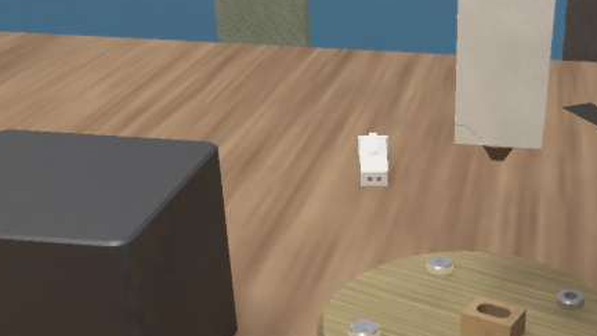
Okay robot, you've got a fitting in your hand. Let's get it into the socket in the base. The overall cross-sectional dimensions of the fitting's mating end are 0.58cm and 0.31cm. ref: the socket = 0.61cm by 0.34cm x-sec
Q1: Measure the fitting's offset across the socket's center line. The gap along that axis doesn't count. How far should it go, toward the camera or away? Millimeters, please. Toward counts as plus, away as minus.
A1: +18 mm
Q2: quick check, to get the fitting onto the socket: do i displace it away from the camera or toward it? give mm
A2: toward the camera, 18 mm
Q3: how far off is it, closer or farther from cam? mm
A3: farther, 18 mm
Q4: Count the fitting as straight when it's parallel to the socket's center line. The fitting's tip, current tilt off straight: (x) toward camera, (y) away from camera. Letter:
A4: y
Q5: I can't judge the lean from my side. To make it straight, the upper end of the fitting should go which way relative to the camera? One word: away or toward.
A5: away
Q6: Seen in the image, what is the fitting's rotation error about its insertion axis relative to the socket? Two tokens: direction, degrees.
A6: anticlockwise 23
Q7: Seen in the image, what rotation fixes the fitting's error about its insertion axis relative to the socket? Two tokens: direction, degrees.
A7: clockwise 23
